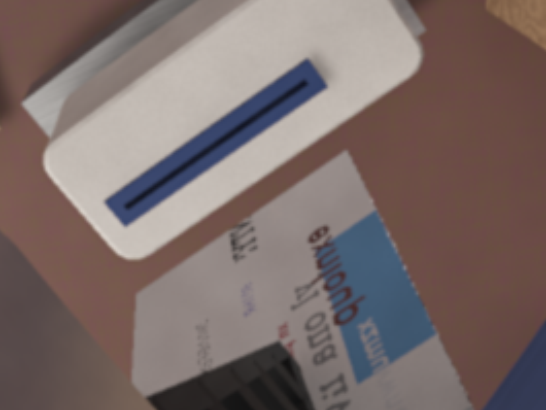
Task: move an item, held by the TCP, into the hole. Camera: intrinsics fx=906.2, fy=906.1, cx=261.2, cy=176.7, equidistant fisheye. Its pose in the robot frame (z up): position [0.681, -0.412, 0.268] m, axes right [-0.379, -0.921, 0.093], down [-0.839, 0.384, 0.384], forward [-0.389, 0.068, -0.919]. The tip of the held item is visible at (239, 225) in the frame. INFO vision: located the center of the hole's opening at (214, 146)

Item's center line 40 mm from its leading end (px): (256, 328)
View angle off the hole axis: 21 degrees
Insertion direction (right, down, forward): [-0.09, -0.38, 0.92]
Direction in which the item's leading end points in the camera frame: [-0.09, -0.38, 0.92]
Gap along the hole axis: 37.2 mm
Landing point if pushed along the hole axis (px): (228, 159)
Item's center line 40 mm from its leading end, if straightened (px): (256, 328)

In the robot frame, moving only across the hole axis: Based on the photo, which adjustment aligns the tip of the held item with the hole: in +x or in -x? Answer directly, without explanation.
+x

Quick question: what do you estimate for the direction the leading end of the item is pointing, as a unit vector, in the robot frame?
[0.00, 0.00, -1.00]

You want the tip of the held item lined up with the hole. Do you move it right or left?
Left

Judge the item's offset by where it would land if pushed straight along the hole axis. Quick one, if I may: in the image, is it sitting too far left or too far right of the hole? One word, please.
right

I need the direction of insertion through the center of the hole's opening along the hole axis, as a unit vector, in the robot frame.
[0.00, 0.00, -1.00]

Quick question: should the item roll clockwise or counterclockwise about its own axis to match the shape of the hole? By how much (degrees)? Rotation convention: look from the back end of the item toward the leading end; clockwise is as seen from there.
0 degrees

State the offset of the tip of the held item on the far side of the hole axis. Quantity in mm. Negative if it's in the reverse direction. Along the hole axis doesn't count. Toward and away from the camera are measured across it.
4.0

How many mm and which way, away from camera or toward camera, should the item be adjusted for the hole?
4.0 mm toward the camera.
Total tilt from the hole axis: 0 degrees
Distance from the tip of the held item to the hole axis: 5.1 mm
